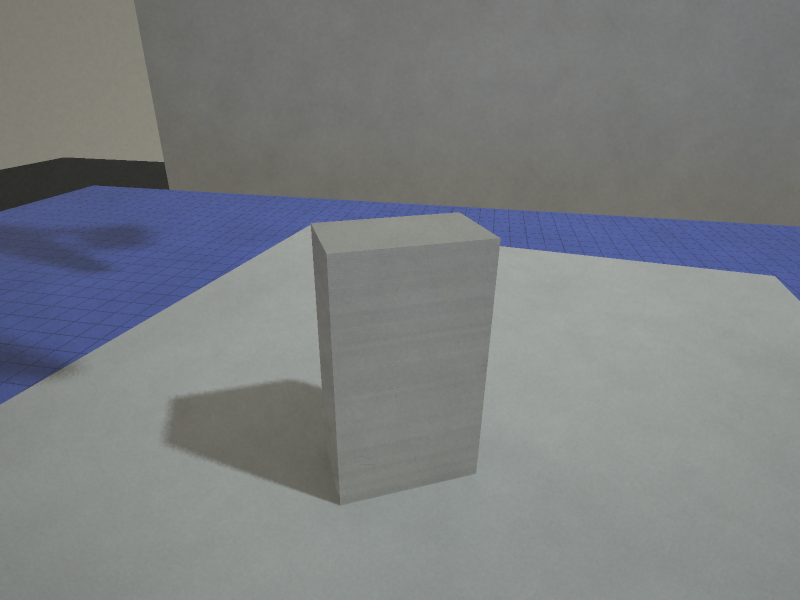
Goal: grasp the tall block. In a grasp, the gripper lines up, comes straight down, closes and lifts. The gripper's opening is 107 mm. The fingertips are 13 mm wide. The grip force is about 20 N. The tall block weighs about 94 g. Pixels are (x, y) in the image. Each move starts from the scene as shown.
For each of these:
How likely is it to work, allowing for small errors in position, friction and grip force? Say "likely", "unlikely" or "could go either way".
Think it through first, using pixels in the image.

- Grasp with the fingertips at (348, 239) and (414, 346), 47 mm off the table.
Way in: a finger hits the tall block at (441, 236).
Answer: unlikely

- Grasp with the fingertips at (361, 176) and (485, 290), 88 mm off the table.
Way in: clear.
Between the pads: nothing. They close 5 mm short of it.
Answer: unlikely

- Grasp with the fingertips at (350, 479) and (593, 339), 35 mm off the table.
Way in: clear.
The fingers overlap it by 48 mm from their tips.
They only catch its edge, so the first finger pushes it aside.
Answer: unlikely

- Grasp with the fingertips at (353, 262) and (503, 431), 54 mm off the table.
Way in: clear.
The fingers overlap it by 29 mm from their tips.
Width at the pads: 27 mm
Once gripped, the pads press on it head-on.
Weight: about 94 g
Center of mass: (400, 358), 2 mm horizontally from the middle of where it's gripped
The pads can hold that.
Answer: likely

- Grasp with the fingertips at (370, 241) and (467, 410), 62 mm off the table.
Way in: clear.
The fingers overlap it by 21 mm from their tips.
Width at the pads: 27 mm
Once gripped, the pads press on it head-on.
Weight: about 94 g
Center of mass: (400, 358), 1 mm horizontally from the middle of where it's gripped
The pads can hold that.
Answer: likely

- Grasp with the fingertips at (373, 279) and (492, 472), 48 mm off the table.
Way in: clear.
The fingers overlap it by 35 mm from their tips.
Width at the pads: 27 mm
Once gripped, the pads press on it head-on.
Weight: about 94 g
Center of mass: (400, 358), 4 mm horizontally from the middle of where it's gripped
The pads can hold that.
Answer: likely
